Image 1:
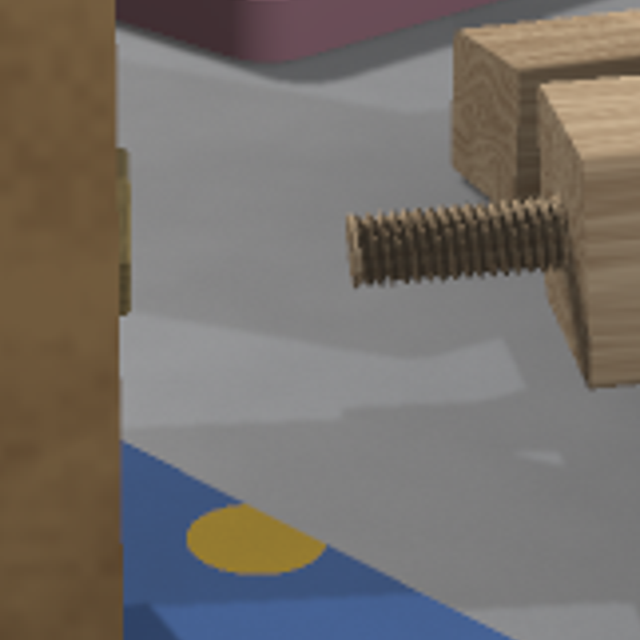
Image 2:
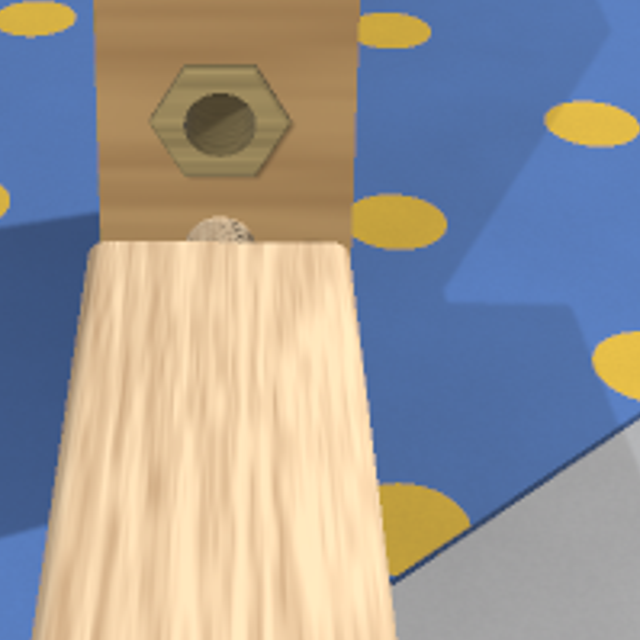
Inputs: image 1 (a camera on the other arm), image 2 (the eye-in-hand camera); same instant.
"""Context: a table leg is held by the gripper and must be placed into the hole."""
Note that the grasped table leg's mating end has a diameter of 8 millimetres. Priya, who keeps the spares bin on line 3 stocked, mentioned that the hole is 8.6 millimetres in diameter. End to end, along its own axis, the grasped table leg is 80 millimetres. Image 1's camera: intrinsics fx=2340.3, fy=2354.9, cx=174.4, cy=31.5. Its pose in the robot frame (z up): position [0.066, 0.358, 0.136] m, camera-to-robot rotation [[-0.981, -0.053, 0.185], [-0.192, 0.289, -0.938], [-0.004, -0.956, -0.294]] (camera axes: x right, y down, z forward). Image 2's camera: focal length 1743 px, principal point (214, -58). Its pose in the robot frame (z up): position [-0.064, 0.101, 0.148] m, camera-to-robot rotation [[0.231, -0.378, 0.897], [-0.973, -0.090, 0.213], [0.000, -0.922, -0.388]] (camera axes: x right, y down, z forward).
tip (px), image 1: (350, 252)
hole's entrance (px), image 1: (129, 230)
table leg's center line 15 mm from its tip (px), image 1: (496, 238)
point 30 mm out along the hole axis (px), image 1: (424, 225)
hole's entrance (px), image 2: (220, 125)
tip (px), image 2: (220, 248)
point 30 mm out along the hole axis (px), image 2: (220, 266)
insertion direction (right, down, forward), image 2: [0.00, -0.39, 0.92]
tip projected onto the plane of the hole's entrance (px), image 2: (219, 145)
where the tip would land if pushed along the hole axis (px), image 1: (130, 256)
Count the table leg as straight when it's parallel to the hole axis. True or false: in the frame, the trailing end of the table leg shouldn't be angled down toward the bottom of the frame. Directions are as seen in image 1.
False
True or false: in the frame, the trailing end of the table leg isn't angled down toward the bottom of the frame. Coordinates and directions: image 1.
True
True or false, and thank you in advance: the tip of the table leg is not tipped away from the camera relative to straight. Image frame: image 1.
False
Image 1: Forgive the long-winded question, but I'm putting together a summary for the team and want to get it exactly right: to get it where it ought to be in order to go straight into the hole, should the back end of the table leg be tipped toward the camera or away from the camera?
Away
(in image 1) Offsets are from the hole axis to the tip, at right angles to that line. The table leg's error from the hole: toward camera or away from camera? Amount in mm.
Away from camera, 1.0 mm.
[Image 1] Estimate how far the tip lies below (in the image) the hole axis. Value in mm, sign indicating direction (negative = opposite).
+2.5
